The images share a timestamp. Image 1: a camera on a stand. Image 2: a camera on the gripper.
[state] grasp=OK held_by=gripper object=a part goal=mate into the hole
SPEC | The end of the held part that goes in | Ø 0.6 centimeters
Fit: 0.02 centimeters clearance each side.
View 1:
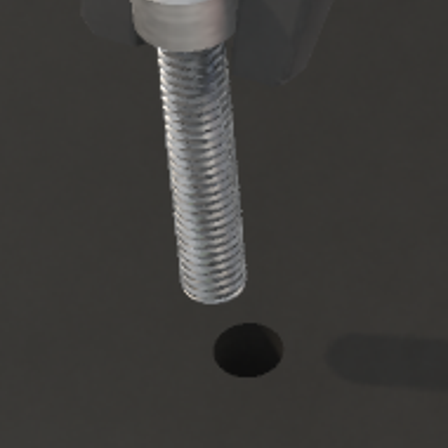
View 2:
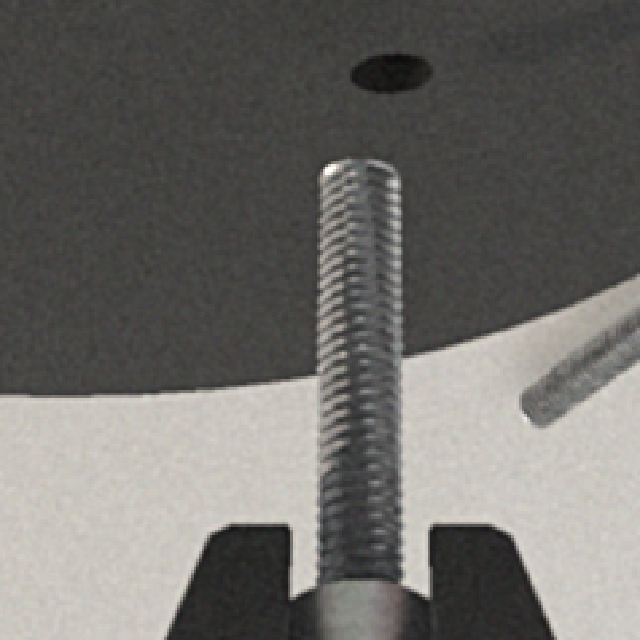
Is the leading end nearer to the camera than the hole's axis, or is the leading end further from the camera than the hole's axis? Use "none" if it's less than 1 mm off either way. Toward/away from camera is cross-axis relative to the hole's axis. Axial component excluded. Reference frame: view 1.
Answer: further

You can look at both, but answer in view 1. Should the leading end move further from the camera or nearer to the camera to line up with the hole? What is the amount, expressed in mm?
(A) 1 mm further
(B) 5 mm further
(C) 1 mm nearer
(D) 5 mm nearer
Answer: C

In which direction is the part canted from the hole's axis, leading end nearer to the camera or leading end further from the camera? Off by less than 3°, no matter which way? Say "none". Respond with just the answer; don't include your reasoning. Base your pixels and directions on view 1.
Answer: nearer

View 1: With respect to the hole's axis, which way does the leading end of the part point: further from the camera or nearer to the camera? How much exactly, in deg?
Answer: 6° nearer
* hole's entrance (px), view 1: (248, 350)
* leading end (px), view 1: (214, 283)
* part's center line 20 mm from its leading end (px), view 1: (198, 117)
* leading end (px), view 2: (360, 176)
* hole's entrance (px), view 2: (391, 73)
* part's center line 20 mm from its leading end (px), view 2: (360, 434)
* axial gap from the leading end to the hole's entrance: 8 mm
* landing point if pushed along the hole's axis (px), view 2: (353, 76)
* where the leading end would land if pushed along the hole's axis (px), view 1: (219, 341)

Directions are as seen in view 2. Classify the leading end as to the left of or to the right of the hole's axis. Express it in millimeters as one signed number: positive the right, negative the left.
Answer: -3

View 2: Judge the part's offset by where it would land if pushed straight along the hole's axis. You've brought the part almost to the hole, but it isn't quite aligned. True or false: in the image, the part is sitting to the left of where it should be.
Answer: True
